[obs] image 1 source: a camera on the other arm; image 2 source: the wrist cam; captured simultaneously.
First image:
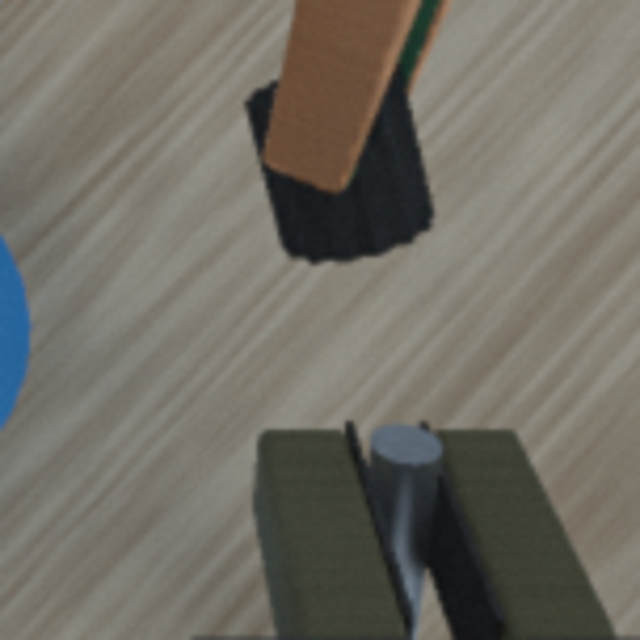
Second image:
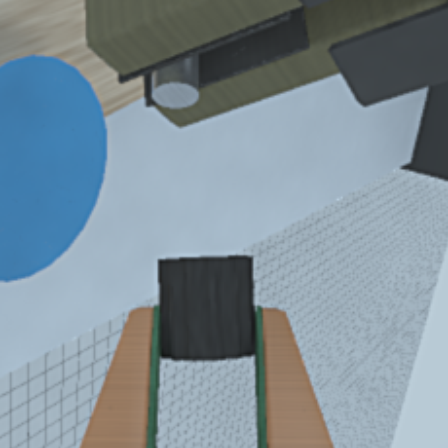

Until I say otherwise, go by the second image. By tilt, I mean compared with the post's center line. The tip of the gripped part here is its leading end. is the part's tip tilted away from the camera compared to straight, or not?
no
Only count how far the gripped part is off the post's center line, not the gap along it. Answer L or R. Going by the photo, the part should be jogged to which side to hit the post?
L
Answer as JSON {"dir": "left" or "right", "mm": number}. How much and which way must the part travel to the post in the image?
{"dir": "left", "mm": 5}
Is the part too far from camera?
Yes
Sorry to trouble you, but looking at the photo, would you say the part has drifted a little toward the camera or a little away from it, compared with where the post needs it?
away
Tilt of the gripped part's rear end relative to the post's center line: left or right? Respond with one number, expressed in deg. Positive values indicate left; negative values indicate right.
-2
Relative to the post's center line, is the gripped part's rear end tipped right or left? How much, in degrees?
2° right
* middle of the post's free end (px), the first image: (406,443)
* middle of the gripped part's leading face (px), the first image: (357,231)
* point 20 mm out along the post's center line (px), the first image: (424,290)
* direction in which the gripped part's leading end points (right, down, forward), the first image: [0.28, 0.93, 0.25]
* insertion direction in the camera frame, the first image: [-0.01, 0.93, 0.37]
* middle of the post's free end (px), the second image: (175,95)
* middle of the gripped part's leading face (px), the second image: (204,257)
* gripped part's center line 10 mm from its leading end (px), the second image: (207,315)
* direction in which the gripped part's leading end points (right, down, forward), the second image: [-0.04, -1.00, 0.01]
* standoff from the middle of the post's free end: 28 mm
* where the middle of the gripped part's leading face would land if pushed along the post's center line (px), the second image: (203,116)
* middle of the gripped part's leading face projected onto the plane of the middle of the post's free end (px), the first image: (336,449)
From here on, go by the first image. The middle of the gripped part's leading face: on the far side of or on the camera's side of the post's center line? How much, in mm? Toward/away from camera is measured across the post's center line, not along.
3 mm to the camera's side
